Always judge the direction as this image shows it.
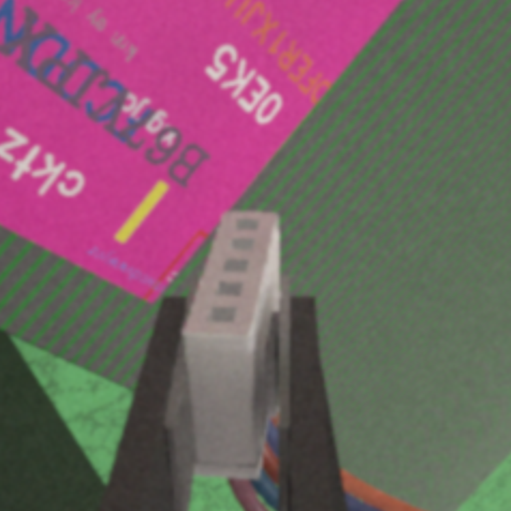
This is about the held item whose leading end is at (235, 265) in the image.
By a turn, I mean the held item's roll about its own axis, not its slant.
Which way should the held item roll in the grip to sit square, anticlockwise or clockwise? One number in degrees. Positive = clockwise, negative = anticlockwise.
-5
